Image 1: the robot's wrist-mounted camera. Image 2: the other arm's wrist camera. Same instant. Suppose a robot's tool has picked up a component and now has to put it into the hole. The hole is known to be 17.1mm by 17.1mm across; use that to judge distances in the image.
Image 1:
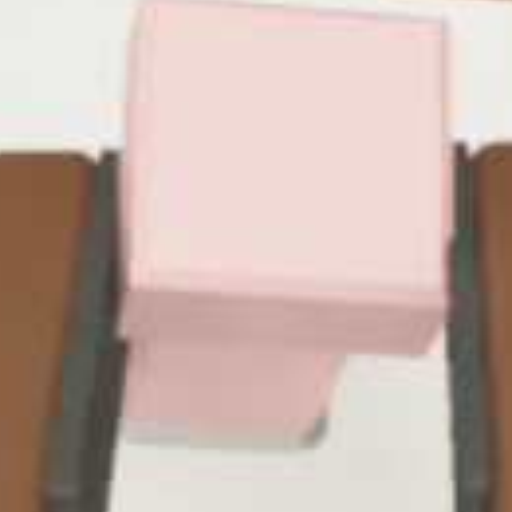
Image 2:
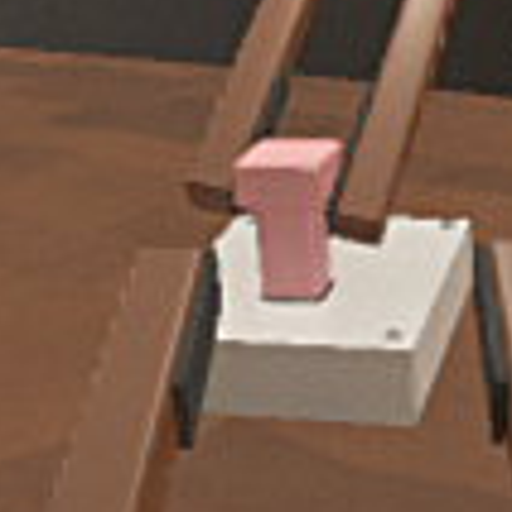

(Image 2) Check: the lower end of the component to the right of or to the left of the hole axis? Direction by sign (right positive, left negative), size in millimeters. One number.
0.0

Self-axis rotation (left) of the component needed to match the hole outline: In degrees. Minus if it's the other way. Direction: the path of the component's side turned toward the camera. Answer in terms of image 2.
0.0

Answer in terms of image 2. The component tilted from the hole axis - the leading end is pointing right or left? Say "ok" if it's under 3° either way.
ok

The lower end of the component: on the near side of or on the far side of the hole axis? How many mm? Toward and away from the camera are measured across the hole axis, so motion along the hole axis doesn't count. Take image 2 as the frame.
0.0 mm

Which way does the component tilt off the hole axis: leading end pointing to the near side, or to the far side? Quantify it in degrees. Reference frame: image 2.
far side, 0.1°

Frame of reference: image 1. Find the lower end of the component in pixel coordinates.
[220, 335]

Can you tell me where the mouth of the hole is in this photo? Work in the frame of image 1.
[219, 339]

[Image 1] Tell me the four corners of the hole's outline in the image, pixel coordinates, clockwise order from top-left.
[112, 229], [329, 245], [328, 452], [104, 438]

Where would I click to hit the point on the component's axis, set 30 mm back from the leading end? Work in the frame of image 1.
[283, 177]

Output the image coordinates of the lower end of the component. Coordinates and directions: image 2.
[297, 286]

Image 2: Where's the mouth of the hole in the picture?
[297, 289]

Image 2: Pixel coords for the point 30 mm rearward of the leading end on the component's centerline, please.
[288, 174]

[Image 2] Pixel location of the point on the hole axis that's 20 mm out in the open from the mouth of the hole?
[291, 216]

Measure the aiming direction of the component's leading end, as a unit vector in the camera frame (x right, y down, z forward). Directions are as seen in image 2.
[0.05, 0.93, 0.36]

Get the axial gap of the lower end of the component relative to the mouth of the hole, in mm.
1.0 mm

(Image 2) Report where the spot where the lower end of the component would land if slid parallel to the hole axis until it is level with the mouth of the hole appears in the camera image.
[297, 289]

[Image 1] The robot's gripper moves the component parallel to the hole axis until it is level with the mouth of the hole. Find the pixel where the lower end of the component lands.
[218, 340]
